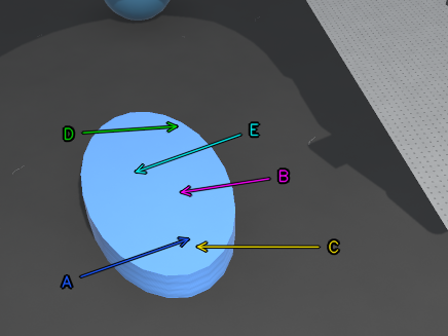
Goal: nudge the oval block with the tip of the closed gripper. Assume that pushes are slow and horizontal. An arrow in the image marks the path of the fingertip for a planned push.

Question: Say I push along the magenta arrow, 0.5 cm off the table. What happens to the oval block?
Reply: It slides along with almost no turn.

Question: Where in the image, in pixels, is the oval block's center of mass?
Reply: (156, 192)

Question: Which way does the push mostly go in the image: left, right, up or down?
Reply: left

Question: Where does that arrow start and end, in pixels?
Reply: From (269, 178) to (181, 192)
